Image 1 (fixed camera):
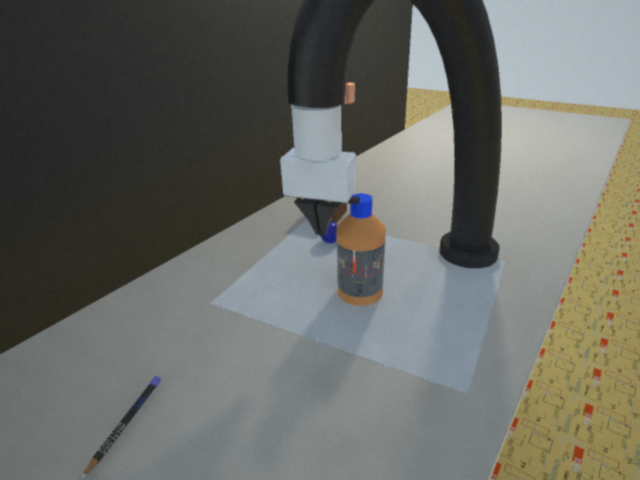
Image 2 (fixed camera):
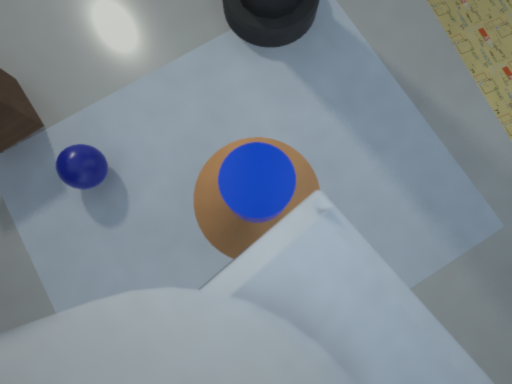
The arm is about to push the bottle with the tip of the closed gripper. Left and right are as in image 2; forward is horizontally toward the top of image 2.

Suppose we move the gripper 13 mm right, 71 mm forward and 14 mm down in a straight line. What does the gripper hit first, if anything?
The bottle
